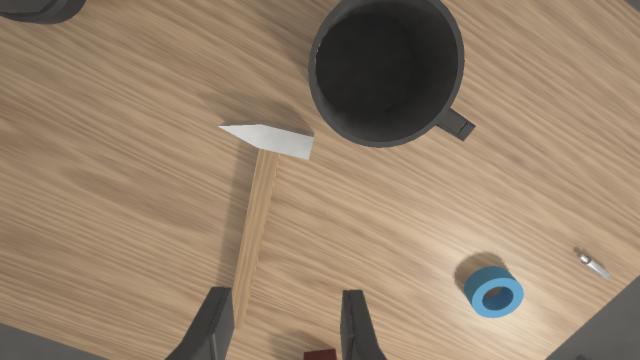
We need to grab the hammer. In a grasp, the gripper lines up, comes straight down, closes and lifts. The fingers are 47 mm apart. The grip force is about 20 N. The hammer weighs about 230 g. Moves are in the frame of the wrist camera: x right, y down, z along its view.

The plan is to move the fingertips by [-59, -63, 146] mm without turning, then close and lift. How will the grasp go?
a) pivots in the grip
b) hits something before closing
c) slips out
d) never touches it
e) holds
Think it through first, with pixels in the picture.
Open fingertips: [212, 171] and [265, 173]
Their height above the table: 7 mm
Way in: a finger hits the hammer at [266, 187].
Answer: b

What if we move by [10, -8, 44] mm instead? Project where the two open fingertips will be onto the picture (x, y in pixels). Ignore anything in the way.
[271, 262] and [352, 264]

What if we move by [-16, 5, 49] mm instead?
[229, 282] and [308, 283]
